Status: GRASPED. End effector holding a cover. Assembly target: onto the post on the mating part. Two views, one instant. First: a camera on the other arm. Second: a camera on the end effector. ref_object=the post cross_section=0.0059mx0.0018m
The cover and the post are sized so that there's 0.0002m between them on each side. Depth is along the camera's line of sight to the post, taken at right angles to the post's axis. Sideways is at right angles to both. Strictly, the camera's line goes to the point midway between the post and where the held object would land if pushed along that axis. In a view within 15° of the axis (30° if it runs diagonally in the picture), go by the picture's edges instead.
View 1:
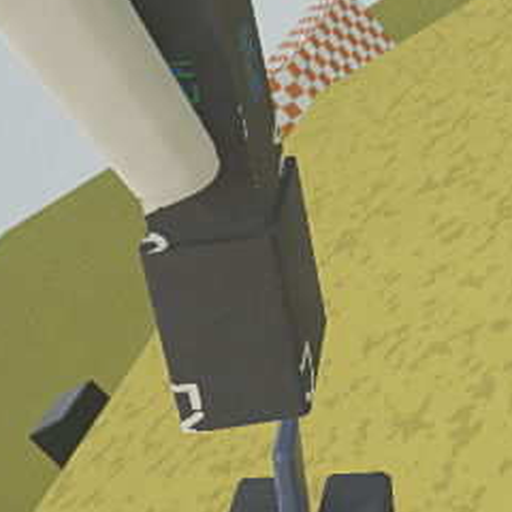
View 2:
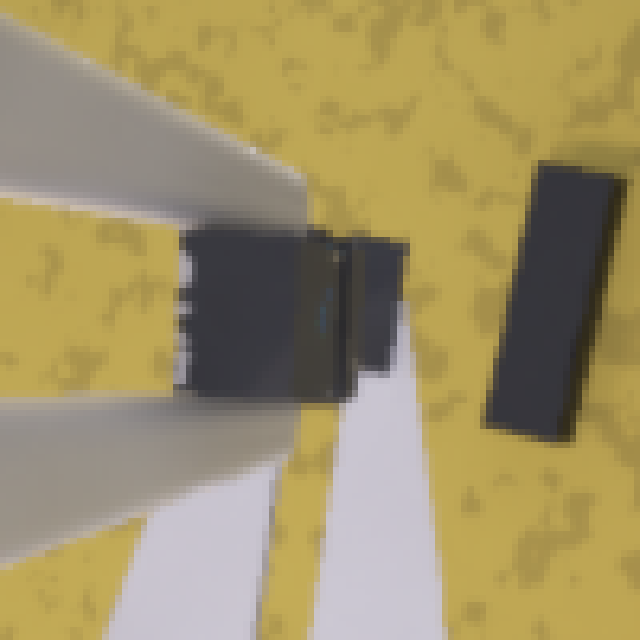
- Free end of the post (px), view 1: (285, 434)
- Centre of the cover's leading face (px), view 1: (259, 374)
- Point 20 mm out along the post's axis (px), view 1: (259, 249)
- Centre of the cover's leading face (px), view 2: (306, 319)
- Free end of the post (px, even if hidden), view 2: (323, 310)
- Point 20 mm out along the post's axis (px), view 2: (316, 319)
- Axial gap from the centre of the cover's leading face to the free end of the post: 7 mm
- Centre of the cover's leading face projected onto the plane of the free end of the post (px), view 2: (309, 316)
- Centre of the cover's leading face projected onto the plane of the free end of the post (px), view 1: (269, 440)
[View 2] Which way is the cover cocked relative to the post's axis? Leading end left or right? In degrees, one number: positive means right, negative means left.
3
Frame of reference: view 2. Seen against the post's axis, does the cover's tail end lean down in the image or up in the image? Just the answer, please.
Up
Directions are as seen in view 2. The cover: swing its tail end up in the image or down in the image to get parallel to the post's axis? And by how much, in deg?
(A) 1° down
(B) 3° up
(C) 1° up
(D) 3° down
D
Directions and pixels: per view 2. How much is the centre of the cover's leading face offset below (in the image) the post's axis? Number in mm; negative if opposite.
1
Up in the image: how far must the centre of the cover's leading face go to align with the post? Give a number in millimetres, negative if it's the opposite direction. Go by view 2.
1
